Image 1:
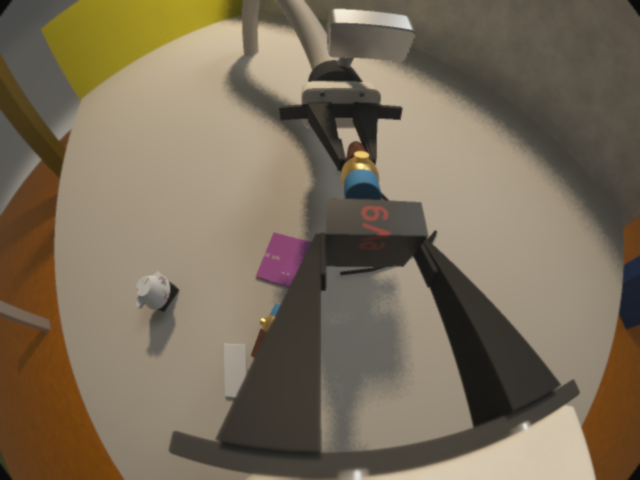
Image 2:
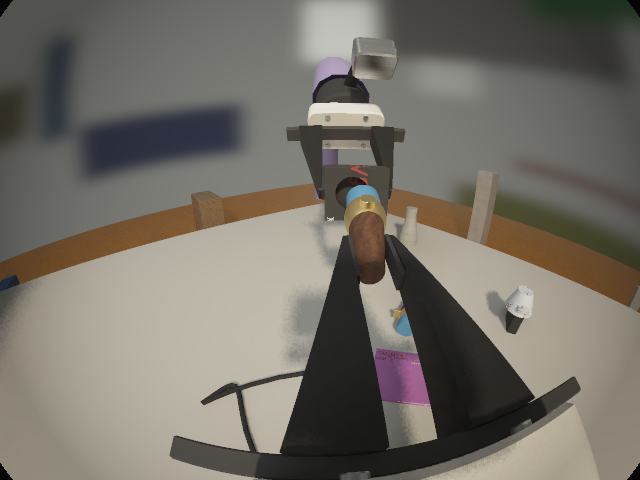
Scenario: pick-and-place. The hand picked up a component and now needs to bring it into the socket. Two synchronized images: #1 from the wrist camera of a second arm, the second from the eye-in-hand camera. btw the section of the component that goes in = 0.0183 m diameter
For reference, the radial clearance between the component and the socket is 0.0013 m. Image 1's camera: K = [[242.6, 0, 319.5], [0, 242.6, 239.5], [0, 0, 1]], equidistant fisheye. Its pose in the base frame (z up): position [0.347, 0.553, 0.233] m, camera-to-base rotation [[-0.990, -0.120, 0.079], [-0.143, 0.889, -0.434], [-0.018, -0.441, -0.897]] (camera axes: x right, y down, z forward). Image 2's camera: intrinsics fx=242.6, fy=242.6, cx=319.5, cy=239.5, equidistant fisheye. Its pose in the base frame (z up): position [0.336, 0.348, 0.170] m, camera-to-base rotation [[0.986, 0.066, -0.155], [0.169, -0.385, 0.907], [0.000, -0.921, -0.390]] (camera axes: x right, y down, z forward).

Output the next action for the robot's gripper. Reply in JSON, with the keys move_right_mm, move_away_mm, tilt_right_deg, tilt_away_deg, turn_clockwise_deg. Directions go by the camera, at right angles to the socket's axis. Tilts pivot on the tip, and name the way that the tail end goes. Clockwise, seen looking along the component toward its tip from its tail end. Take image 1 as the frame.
{"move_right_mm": 4.6, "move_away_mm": 1.2, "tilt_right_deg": 2, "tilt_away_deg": -18, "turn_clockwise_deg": 0}
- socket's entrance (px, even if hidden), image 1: x=375, y=220
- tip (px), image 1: x=363, y=197
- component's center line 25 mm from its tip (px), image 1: x=359, y=172
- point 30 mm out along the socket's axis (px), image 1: x=369, y=172
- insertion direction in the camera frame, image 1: [-0.02, 0.89, -0.45]
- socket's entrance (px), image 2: x=352, y=193
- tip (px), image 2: x=362, y=198
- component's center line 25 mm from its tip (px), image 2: x=366, y=225
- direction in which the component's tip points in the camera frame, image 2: [0.07, -0.66, 0.75]
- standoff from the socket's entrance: 12.6 mm
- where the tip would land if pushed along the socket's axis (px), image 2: x=360, y=193
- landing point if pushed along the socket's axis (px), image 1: x=365, y=220

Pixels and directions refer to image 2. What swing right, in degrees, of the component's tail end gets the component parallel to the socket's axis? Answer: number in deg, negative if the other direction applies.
1
